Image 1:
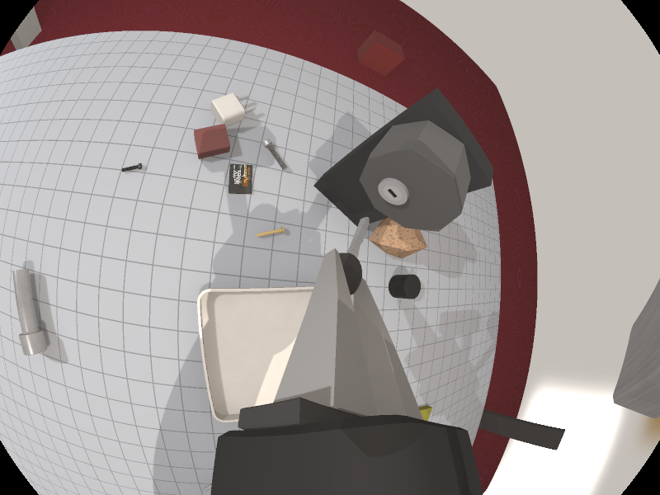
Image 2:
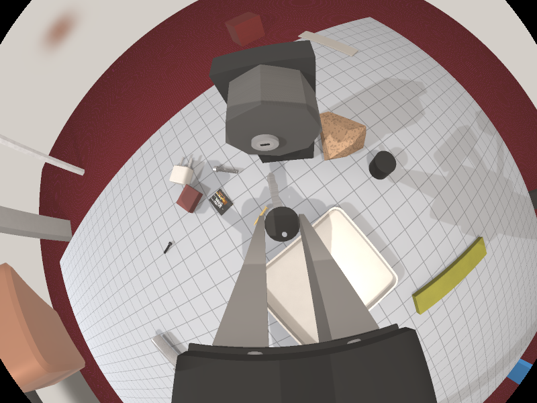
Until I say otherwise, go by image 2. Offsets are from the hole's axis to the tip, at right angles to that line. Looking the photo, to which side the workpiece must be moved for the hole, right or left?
Left

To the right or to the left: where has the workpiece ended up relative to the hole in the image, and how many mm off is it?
To the right, 3.2 mm

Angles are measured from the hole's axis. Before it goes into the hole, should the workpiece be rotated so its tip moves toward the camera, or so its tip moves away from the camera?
It should be rotated so its tip moves toward the camera.

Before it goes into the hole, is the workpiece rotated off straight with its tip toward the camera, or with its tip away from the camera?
It's rotated with its tip away from the camera.

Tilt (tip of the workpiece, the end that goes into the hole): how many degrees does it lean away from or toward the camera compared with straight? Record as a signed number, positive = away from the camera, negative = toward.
3.4°

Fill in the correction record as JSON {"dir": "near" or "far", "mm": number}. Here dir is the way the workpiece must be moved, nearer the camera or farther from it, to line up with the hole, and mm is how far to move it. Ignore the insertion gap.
{"dir": "near", "mm": 15.1}

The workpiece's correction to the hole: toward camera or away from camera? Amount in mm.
Toward camera, 15.1 mm.

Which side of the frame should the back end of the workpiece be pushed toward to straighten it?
Left

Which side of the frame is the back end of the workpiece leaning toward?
Right

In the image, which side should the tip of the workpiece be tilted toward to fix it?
Right
